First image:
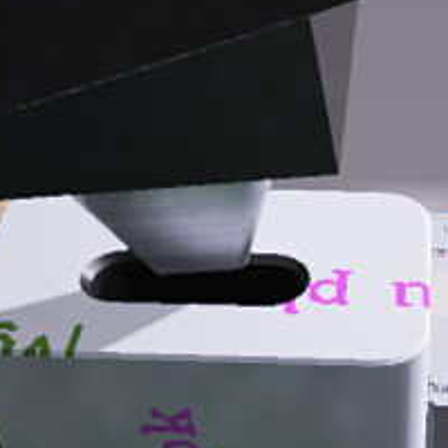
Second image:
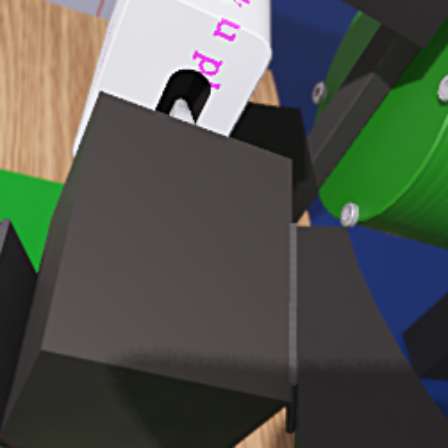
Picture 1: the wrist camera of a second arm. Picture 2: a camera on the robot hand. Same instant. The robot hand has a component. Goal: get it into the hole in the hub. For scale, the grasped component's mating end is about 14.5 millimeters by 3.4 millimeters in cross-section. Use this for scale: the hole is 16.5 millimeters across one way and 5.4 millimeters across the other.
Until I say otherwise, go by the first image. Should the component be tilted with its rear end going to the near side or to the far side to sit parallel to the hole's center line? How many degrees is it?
0.0°

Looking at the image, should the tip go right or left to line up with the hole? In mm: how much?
left, 0.6 mm

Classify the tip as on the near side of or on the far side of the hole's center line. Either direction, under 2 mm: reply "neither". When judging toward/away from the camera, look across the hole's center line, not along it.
neither

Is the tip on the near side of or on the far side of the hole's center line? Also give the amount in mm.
far side, 0.2 mm

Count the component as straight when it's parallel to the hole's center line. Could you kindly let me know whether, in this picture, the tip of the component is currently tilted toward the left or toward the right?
The tip is tilted toward the right.

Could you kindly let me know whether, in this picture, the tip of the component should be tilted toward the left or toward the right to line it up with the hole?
The tip should be tilted toward the left.

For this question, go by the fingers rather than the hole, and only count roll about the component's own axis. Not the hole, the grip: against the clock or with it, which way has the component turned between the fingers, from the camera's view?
with

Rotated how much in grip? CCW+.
-26.2°

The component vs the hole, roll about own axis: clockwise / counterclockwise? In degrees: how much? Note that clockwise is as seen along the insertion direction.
0.0°
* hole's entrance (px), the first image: (195, 277)
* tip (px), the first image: (200, 264)
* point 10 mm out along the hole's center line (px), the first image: (171, 158)
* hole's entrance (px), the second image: (176, 115)
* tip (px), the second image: (174, 116)
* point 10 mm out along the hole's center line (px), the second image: (170, 156)
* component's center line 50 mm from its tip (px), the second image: (133, 424)
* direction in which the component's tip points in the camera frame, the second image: [0.00, -0.83, 0.56]
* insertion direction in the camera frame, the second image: [-0.03, -0.75, 0.66]
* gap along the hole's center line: 1.0 mm
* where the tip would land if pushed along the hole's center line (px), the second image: (175, 112)
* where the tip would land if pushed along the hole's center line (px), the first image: (202, 274)

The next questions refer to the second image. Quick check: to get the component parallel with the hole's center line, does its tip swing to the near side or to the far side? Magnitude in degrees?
far side, 7.2°

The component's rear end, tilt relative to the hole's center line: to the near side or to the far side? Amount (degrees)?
far side, 7.2°

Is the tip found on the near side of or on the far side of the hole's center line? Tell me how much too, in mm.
near side, 0.6 mm
